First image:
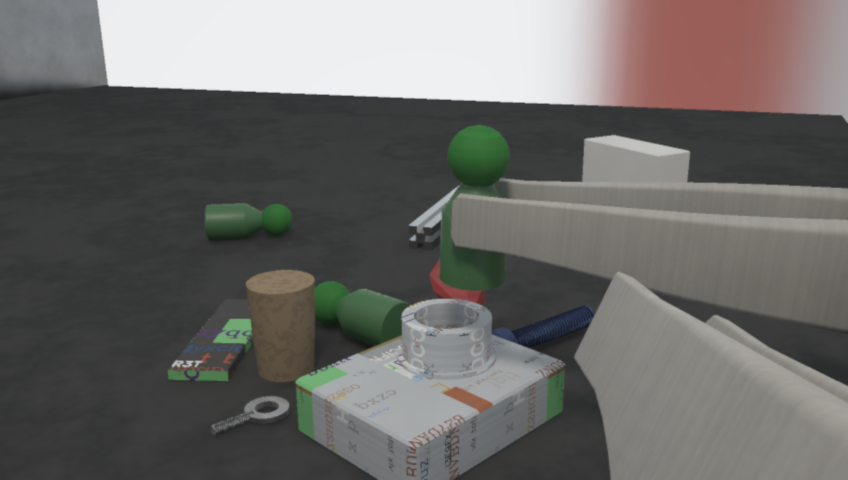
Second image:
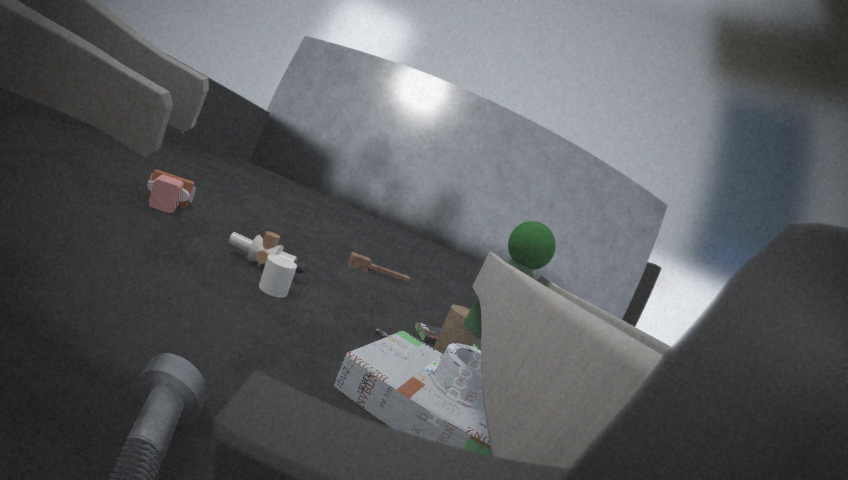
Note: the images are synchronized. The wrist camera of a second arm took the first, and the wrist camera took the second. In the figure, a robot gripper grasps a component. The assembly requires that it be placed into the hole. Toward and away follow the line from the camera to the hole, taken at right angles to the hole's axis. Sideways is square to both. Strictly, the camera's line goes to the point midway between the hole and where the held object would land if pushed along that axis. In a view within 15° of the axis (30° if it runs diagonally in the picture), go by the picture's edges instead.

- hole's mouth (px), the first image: (446, 315)
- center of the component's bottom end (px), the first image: (471, 279)
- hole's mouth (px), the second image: (477, 360)
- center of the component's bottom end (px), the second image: (486, 333)
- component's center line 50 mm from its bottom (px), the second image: (538, 232)
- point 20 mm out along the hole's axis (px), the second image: (495, 326)
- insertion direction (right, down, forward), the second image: [-0.40, 0.91, 0.10]
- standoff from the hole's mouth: 18.2 mm
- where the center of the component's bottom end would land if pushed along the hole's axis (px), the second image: (468, 367)
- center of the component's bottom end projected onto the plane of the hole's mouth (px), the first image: (471, 327)
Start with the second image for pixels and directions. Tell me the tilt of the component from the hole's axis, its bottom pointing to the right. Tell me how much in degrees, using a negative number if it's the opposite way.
-1
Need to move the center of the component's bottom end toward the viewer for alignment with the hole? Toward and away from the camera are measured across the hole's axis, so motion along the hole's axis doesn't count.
no
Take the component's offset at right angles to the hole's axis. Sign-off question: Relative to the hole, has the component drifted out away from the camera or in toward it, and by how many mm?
In toward the camera, 13.5 mm
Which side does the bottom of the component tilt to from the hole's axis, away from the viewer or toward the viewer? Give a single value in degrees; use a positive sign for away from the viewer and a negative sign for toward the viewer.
+2
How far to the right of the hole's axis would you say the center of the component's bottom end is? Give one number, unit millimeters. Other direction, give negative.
-2.3
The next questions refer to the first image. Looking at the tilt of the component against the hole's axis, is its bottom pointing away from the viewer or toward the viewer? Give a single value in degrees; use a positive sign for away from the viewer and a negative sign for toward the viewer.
0
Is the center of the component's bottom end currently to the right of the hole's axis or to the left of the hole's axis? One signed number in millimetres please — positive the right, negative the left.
+9.0
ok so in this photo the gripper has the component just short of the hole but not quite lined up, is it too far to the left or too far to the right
too far to the right
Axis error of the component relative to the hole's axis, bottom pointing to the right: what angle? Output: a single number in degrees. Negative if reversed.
-2
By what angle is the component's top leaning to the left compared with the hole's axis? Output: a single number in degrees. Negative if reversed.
-2
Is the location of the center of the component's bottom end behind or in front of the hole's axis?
in front
